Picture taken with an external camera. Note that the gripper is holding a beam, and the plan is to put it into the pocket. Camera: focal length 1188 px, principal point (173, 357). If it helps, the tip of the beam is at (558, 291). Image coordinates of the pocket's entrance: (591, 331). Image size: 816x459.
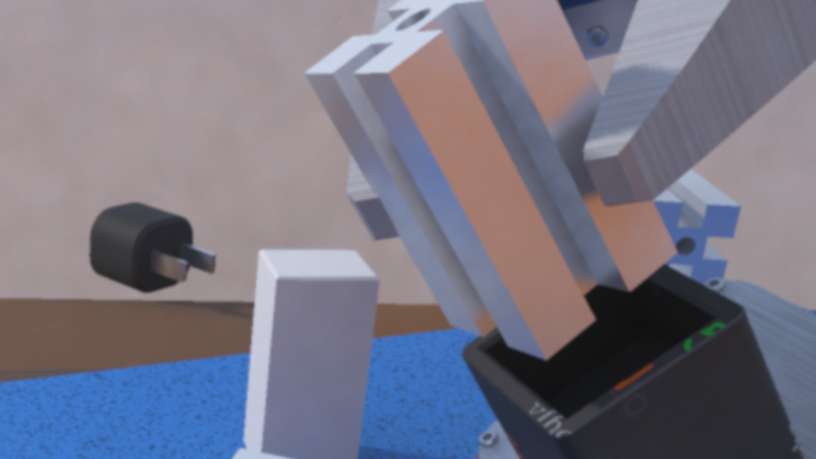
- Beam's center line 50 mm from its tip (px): (431, 53)
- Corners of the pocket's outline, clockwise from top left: (482, 347), (614, 256), (715, 314), (565, 416)
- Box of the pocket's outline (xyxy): [482, 256, 715, 416]
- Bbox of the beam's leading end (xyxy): [450, 231, 677, 360]
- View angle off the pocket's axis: 54°
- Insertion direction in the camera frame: [0.52, 0.72, 0.46]
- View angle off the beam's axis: 62°
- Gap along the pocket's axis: 11.6 mm
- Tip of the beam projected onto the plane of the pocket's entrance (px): (581, 338)
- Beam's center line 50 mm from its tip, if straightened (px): (442, 58)

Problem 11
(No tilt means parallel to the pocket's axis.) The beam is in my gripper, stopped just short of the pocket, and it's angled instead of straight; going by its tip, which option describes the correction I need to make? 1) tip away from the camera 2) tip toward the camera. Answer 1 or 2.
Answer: 1

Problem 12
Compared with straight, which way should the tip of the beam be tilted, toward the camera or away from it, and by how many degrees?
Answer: Away from the camera, 6°

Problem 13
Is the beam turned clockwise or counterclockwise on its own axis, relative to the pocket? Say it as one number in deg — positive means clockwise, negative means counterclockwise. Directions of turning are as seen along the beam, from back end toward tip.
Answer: -10

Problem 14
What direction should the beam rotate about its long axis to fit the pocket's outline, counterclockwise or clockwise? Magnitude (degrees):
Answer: Clockwise, 10°

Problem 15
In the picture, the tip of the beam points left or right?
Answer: right

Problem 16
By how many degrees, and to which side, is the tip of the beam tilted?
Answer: 2° to the right

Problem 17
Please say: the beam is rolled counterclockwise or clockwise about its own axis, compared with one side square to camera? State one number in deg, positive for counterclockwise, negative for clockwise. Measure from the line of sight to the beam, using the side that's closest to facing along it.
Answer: 26

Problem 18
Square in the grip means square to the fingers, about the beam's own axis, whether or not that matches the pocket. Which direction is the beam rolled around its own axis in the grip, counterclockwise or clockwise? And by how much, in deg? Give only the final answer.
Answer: Clockwise, 29°
